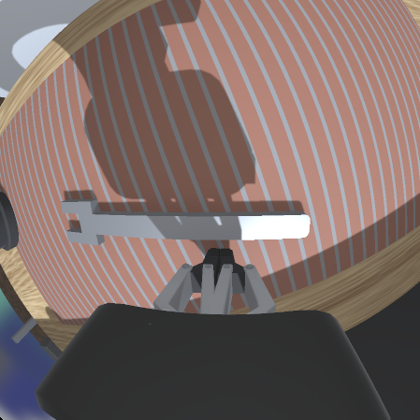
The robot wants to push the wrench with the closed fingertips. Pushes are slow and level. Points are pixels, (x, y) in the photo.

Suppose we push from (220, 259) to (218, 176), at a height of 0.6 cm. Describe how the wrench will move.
It slides, and turns counterclockwise by about 25° (seen from above).
